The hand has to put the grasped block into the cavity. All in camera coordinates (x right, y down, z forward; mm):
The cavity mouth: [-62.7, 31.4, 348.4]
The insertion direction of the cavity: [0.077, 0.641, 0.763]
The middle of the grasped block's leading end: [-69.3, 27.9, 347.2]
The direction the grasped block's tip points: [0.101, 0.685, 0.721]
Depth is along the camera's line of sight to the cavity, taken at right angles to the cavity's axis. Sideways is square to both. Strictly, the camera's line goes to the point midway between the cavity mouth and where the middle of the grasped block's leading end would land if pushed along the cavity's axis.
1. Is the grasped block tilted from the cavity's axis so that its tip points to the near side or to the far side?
Near side
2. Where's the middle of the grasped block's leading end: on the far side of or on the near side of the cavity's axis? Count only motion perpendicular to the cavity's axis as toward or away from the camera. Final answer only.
Far side
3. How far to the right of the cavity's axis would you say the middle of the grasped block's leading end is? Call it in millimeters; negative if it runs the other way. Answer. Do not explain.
-5.0
